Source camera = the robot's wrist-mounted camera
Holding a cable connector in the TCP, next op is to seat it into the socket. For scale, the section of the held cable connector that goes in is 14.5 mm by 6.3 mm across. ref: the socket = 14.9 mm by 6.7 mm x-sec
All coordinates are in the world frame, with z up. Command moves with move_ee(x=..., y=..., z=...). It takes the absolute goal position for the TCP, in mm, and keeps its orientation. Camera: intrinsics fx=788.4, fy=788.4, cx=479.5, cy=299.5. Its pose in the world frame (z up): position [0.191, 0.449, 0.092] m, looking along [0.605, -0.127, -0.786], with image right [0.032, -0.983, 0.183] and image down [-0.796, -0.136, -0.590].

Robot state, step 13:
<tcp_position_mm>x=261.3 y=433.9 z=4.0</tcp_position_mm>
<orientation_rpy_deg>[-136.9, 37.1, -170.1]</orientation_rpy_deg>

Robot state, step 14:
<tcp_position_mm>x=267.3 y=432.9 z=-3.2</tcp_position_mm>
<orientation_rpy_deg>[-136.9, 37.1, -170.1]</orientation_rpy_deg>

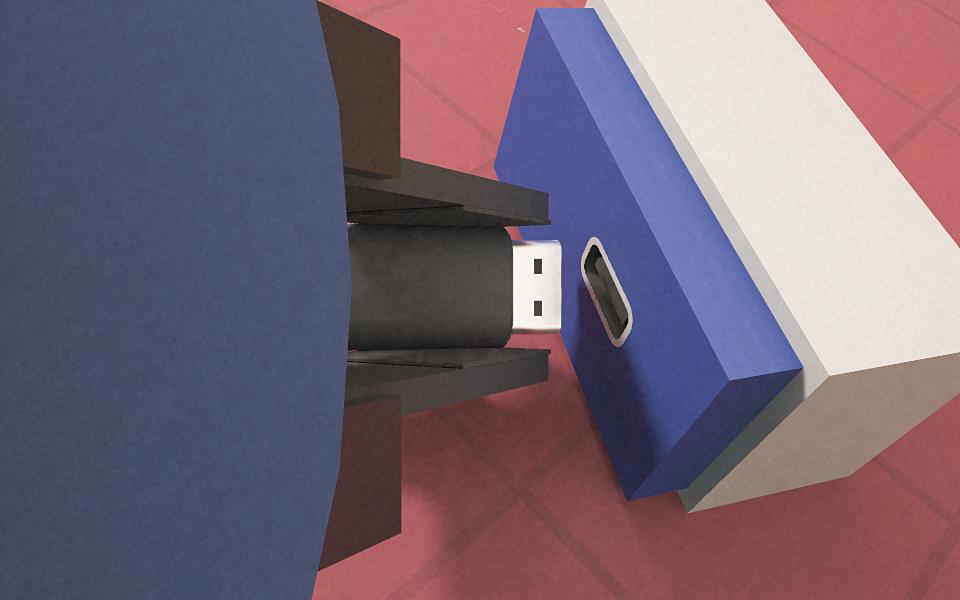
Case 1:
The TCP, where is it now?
x=267.3 y=432.9 z=-3.2
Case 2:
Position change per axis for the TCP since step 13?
x=6.0 y=-1.0 z=-7.2
